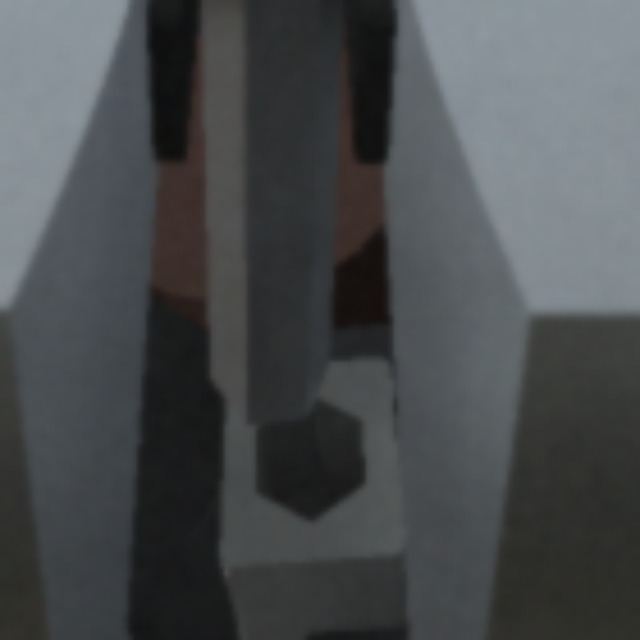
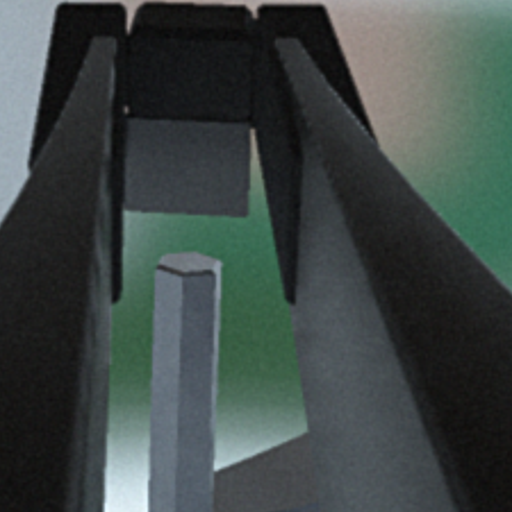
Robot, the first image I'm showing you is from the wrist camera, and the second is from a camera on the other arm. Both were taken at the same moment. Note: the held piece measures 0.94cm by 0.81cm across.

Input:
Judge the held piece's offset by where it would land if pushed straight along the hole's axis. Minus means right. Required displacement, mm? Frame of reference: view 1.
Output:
-1.9 mm
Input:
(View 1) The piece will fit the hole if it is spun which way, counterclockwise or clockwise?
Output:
counterclockwise
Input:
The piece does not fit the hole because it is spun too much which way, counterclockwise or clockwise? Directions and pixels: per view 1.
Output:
clockwise
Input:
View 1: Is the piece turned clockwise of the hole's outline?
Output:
Yes.
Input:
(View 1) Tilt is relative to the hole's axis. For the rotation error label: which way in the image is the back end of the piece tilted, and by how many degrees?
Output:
Right, 8°
